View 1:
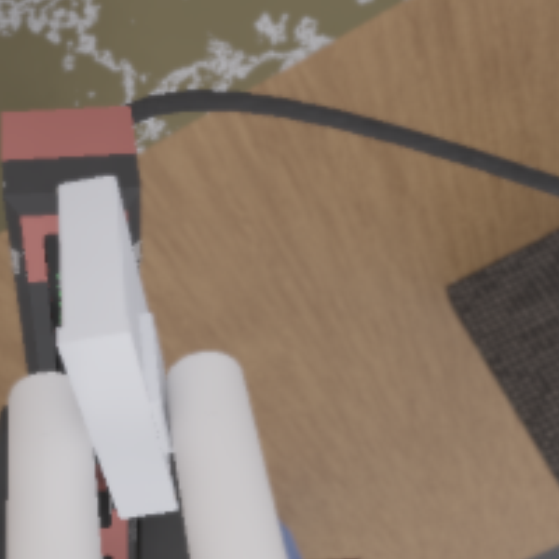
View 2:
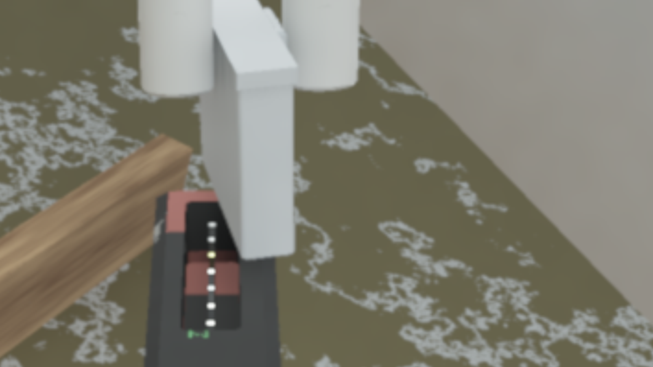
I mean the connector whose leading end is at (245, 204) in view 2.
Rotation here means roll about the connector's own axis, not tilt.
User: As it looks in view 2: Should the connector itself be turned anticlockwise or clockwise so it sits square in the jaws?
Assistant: clockwise

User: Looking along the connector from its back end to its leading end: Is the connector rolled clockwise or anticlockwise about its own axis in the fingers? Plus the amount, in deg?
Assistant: 5.1° anticlockwise

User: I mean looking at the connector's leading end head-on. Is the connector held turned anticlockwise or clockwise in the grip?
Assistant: clockwise

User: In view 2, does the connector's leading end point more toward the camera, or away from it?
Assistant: away

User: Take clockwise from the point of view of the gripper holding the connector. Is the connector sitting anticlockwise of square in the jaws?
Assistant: yes

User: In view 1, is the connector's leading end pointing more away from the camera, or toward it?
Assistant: away
